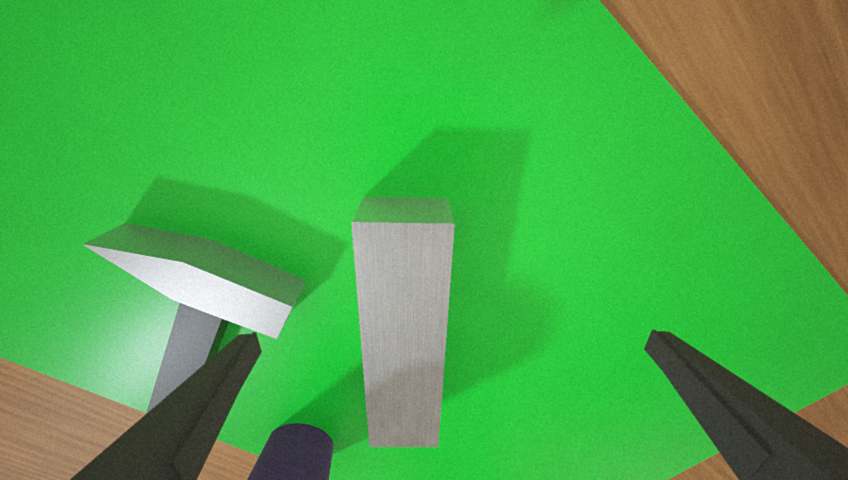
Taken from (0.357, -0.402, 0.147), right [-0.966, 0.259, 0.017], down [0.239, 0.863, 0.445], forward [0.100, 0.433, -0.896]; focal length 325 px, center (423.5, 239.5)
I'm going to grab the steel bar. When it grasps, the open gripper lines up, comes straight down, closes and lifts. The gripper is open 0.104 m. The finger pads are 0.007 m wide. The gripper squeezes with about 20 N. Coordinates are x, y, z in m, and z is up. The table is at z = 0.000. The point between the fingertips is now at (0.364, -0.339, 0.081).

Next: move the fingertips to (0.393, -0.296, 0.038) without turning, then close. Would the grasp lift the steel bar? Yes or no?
No

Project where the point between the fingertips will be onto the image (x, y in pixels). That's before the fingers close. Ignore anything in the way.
(404, 355)

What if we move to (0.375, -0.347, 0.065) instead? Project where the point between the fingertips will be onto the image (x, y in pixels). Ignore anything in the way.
(409, 289)

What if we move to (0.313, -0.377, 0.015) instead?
(546, 115)

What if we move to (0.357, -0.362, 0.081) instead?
(464, 264)

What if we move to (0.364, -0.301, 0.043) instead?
(465, 341)
